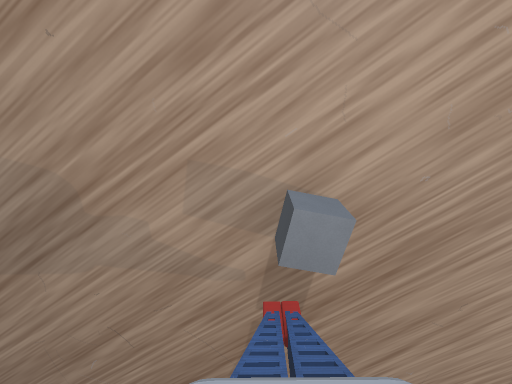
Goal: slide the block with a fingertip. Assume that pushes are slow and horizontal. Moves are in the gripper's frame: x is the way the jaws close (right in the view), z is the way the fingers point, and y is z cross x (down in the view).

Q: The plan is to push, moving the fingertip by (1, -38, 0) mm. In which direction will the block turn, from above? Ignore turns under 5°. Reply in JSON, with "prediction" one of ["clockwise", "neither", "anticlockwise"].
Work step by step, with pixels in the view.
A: The push goes from (280, 305) to (283, 245).
In the view, it goes mostly up.
The center of mass is at (310, 230).
The push's line passes left of the center of mass.
Pushing up, left of the center of mass, turns it clockwise.
Answer: {"prediction": "clockwise"}
